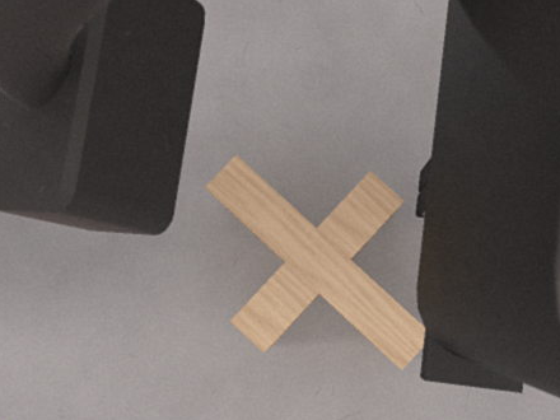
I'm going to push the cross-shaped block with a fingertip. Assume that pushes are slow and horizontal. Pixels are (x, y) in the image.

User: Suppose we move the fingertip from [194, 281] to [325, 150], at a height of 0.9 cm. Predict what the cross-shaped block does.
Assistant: It slides, and turns clockwise by about 50° (seen from above).
